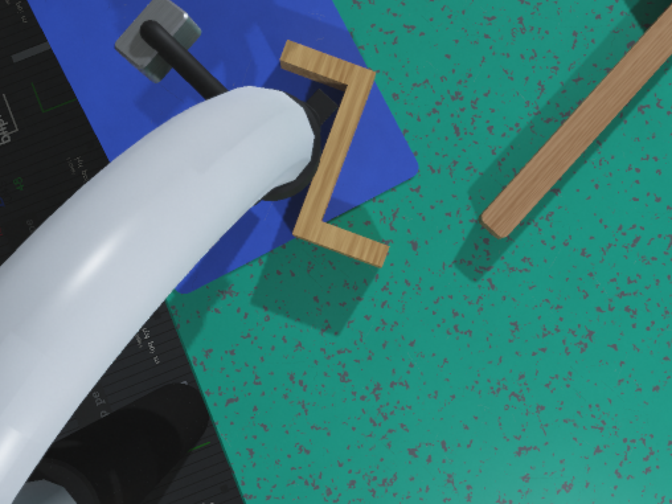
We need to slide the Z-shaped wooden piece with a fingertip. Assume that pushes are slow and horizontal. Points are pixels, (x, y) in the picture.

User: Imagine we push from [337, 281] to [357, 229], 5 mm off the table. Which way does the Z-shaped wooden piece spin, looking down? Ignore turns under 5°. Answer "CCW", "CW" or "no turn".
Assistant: CCW
